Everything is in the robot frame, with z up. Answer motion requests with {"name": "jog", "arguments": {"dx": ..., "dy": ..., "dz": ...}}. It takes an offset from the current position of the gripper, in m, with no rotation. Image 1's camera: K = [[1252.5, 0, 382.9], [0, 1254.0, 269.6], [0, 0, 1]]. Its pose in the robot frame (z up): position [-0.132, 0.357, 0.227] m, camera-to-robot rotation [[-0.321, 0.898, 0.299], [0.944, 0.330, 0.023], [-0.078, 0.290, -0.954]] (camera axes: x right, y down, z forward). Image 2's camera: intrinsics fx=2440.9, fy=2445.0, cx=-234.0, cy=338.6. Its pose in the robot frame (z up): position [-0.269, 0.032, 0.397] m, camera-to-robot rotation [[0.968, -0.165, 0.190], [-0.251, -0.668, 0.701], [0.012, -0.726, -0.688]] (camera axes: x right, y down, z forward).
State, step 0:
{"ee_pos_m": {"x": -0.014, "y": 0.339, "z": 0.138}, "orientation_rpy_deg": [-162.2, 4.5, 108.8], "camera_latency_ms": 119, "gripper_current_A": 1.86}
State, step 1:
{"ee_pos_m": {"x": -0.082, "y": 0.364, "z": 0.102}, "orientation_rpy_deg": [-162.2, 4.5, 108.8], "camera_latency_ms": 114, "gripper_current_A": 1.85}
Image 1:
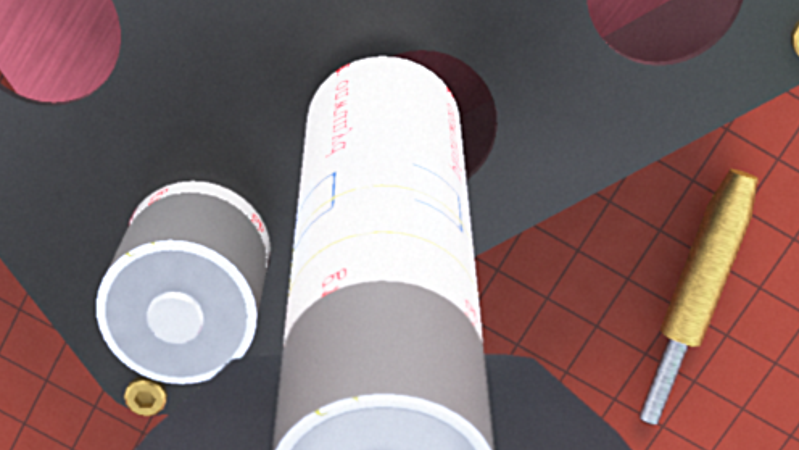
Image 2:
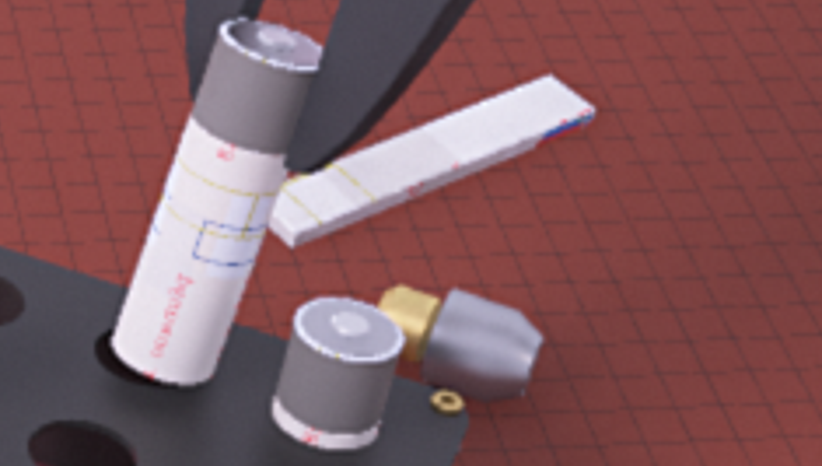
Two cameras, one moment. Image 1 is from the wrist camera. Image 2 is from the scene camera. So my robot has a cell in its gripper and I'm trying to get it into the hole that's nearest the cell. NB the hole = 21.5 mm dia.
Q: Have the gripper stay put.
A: {"name": "jog", "arguments": {"dx": 0.000, "dy": 0.000, "dz": 0.000}}
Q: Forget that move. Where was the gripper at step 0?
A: {"x": -0.014, "y": 0.339, "z": 0.138}
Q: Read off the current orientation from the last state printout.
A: [-162.2, 4.5, 108.8]
